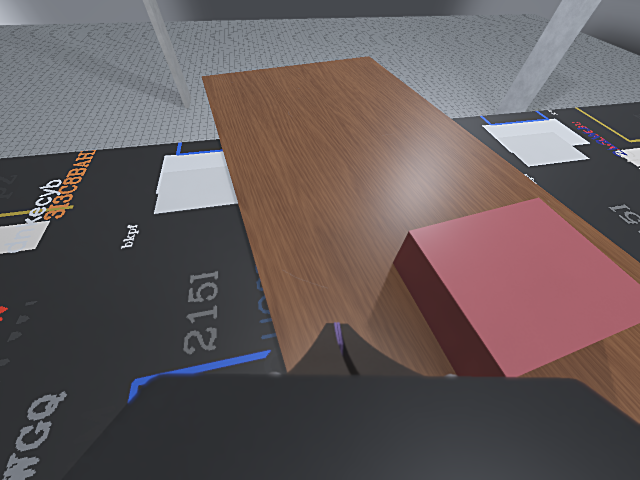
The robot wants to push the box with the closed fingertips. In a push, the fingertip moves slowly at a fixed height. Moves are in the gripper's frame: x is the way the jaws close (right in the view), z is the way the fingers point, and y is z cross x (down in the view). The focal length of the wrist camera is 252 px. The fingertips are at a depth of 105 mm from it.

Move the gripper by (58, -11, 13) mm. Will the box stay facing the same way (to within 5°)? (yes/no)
yes
